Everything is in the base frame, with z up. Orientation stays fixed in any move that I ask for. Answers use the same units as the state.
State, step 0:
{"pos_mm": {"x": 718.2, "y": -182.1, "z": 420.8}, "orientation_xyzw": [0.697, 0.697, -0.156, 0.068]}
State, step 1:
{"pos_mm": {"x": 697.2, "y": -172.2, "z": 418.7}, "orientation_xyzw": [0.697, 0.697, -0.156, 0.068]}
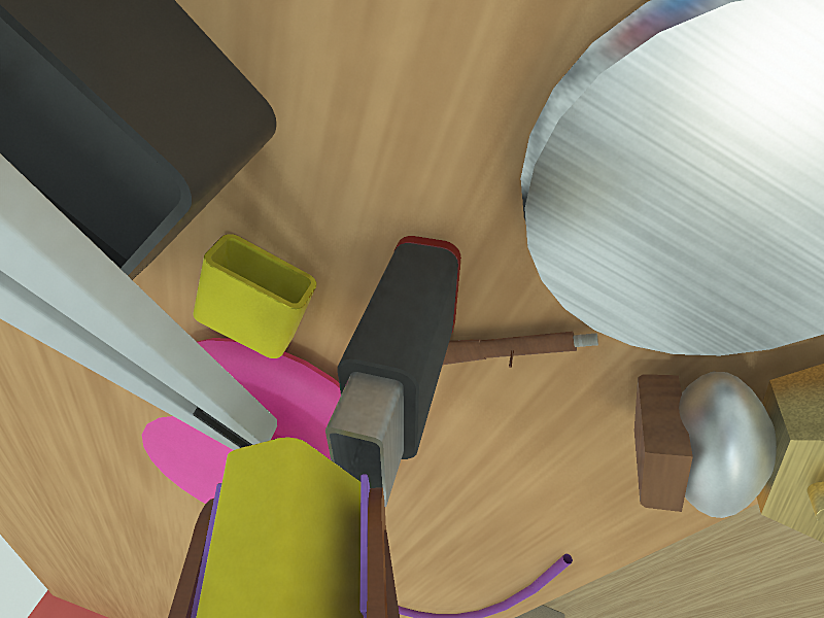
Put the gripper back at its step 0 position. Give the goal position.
{"x": 718.2, "y": -182.1, "z": 420.8}
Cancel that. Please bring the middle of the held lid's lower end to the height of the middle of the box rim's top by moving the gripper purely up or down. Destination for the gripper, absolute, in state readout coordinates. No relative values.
{"x": 697.2, "y": -172.2, "z": 413.0}
